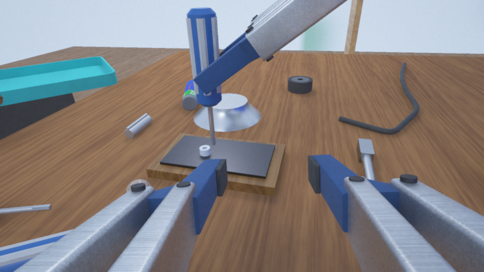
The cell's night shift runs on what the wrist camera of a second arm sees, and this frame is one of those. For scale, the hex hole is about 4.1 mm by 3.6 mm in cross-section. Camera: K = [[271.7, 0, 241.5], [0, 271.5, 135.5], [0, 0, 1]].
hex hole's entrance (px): (204, 147)
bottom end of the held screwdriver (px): (213, 144)
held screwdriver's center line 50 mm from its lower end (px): (207, 82)
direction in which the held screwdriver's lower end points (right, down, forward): [0.03, 0.88, 0.48]
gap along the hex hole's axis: 3.9 mm
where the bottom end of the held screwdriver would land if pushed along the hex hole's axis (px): (213, 148)
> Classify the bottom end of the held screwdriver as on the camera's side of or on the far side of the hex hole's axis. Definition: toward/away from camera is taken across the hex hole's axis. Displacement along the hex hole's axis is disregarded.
camera's side
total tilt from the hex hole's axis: 0°
